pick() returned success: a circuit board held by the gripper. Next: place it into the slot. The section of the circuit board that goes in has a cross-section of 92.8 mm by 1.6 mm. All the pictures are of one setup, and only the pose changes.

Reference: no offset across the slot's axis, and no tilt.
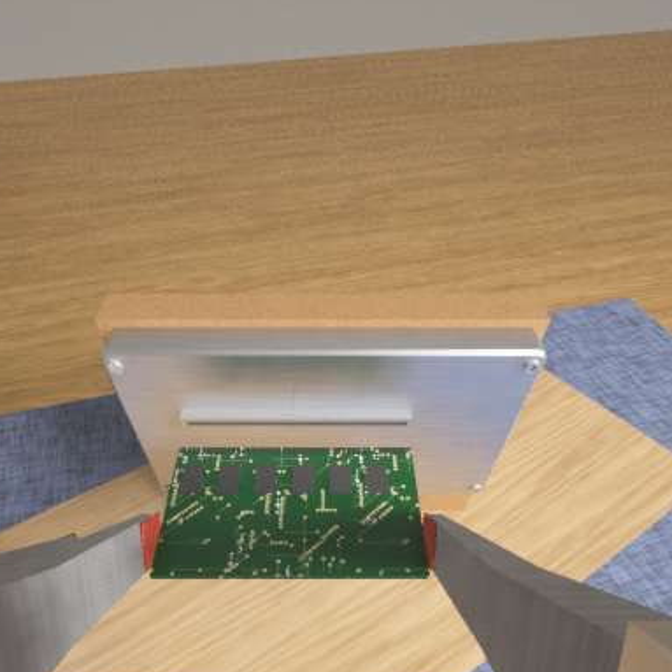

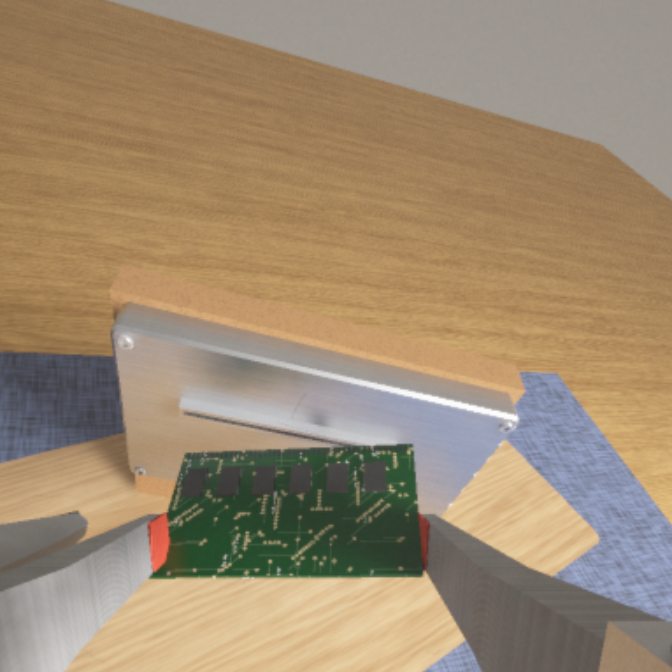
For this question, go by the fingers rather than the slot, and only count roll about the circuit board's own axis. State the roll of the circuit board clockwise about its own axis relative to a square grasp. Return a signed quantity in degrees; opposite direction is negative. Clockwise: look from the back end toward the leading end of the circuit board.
-6
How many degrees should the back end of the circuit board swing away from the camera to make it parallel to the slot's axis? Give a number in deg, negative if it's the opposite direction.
0
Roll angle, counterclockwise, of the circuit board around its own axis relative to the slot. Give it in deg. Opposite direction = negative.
+21

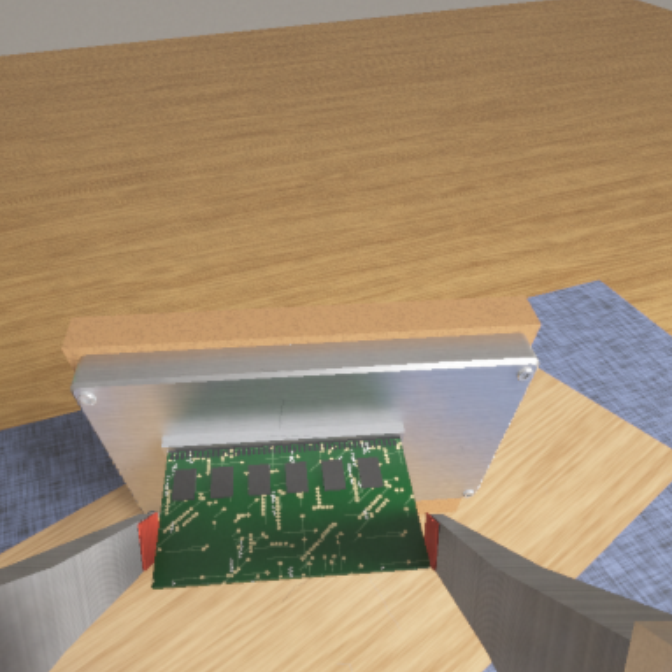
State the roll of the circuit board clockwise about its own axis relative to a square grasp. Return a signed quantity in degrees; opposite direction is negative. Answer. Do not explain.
0
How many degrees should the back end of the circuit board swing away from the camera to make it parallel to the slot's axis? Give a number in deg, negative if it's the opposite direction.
0
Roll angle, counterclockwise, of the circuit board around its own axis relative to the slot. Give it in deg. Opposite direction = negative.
0

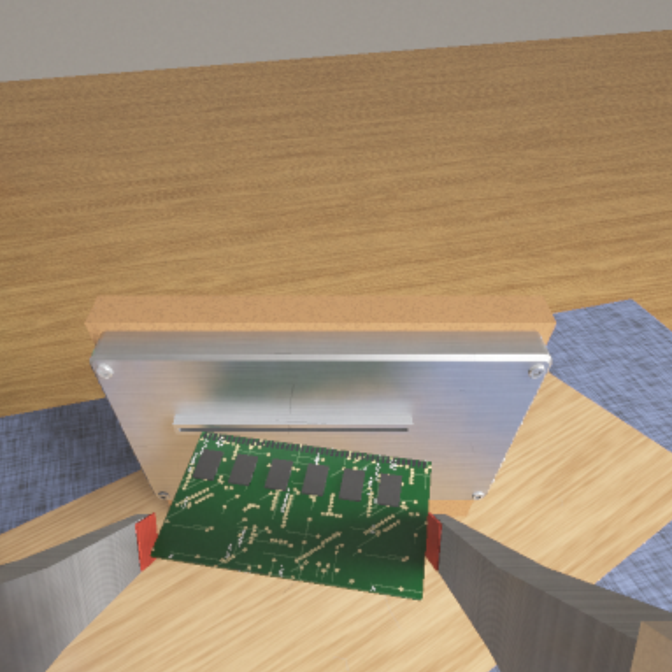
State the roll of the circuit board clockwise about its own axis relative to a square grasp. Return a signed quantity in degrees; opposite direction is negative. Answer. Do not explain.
0
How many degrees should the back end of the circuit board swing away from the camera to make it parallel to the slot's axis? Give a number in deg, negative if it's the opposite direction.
-2
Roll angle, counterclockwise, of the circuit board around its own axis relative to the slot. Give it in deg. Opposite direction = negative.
0

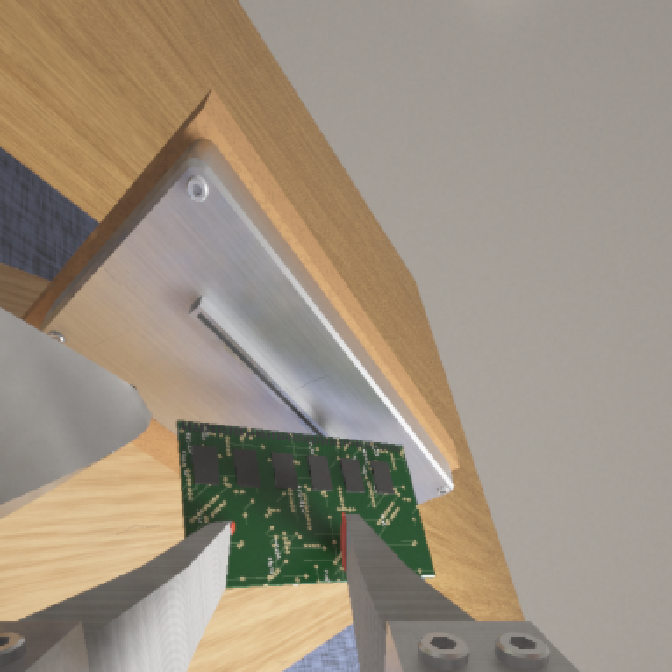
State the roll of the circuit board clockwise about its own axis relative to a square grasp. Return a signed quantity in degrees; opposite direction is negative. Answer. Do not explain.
+25
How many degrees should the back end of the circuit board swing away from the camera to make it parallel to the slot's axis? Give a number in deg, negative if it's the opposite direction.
-13
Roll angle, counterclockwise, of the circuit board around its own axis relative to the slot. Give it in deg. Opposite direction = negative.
+30

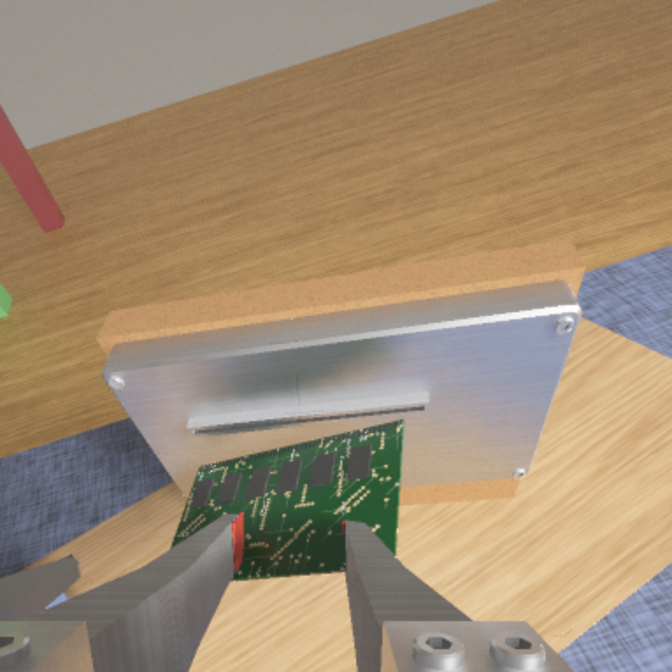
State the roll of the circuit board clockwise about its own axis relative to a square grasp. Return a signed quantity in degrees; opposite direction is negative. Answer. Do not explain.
-26
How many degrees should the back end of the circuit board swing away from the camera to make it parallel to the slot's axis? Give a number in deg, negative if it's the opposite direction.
-2
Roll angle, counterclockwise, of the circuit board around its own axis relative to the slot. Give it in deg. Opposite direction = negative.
+16
